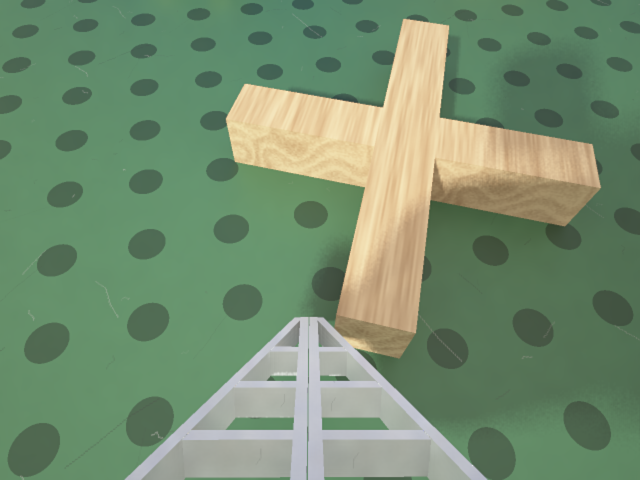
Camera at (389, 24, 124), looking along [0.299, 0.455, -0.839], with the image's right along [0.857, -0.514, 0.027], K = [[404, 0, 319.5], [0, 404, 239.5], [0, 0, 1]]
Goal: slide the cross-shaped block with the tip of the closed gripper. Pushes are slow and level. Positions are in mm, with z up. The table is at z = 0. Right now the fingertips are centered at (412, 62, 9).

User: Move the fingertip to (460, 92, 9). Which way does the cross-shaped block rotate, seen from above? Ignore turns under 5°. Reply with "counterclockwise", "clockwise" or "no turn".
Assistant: counterclockwise
